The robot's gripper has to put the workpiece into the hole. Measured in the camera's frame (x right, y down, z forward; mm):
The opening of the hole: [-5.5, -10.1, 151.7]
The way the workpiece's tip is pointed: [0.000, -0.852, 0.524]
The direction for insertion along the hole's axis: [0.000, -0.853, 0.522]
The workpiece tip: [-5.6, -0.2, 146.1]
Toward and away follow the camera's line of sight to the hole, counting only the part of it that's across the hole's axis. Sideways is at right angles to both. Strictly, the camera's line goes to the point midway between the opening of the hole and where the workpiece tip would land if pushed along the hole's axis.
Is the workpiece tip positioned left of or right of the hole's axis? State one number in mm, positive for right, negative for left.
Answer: -0.1
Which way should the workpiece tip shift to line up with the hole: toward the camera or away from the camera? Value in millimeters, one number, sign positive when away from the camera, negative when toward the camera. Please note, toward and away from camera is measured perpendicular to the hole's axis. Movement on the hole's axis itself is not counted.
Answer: -0.4
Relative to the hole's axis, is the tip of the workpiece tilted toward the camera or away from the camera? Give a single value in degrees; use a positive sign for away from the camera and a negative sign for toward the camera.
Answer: 0
